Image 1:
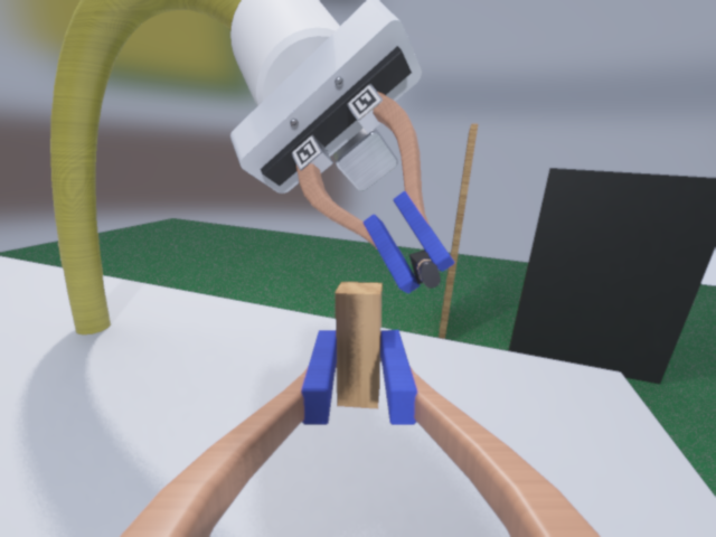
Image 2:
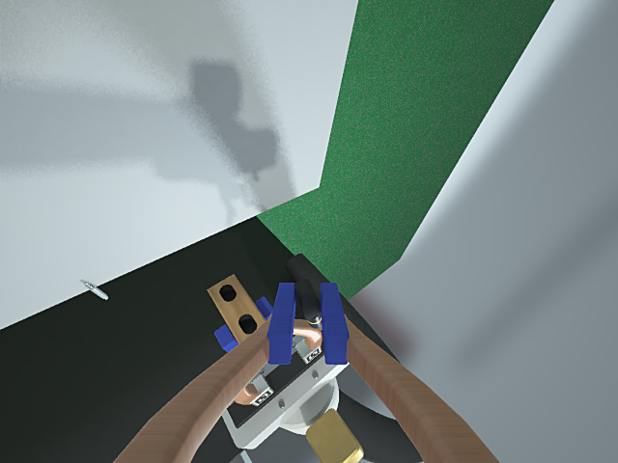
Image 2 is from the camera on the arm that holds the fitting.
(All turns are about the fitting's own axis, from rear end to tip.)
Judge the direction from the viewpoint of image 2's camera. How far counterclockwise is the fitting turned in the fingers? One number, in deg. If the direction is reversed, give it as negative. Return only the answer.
20
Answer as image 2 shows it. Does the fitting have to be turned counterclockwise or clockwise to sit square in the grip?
clockwise
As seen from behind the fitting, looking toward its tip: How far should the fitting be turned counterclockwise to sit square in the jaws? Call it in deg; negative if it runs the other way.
-20
